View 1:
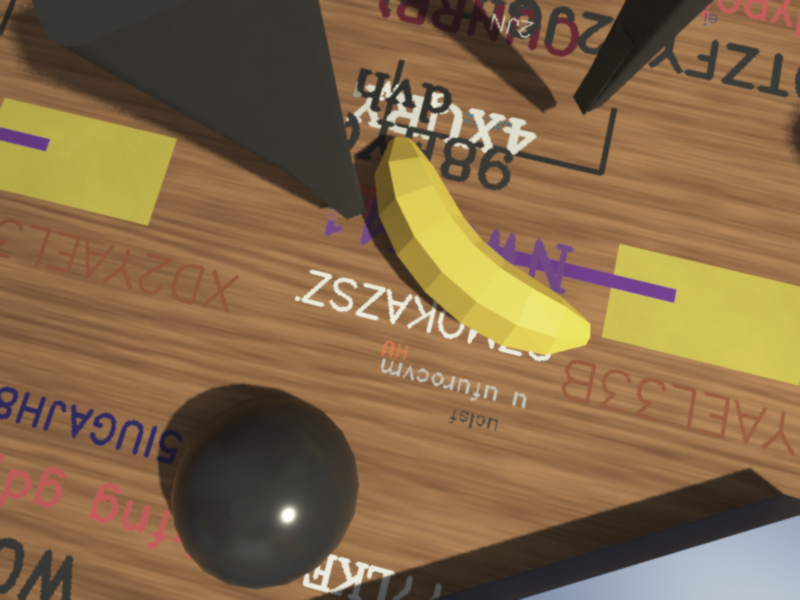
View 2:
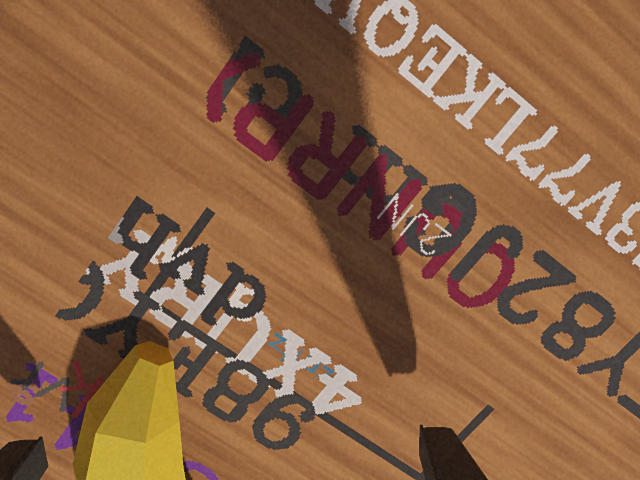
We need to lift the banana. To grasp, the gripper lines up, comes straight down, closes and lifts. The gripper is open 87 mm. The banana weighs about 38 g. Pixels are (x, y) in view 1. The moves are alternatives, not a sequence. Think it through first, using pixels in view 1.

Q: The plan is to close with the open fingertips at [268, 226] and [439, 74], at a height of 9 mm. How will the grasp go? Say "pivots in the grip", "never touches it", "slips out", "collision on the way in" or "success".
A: Way in: clear.
Between the pads: nothing. They close 3 mm to the side of it.
Answer: never touches it

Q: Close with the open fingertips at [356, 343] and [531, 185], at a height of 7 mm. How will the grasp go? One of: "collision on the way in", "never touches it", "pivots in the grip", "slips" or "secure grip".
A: Way in: clear.
The fingers overlap it by 17 mm from their tips.
Width at the pads: 27 mm
Once gripped, the pads press on it head-on.
Weight: about 38 g
Center of mass: [462, 257], 4 mm horizontally from the middle of where it's gripped
The pads can hold that.
Answer: secure grip

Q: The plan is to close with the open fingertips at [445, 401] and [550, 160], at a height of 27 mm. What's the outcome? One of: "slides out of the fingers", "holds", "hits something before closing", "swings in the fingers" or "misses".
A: Way in: clear.
Between the pads: nothing. They close 3 mm short of it.
Answer: misses
